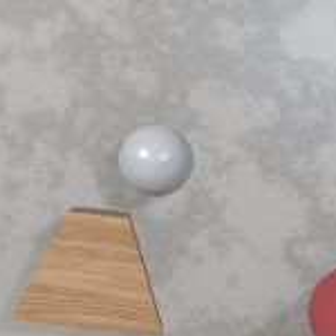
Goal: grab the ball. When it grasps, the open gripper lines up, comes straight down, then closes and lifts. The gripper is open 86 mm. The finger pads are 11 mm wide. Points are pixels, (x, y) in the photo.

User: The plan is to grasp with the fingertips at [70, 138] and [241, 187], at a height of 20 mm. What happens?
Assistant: It's held firmly, and lifts cleanly.
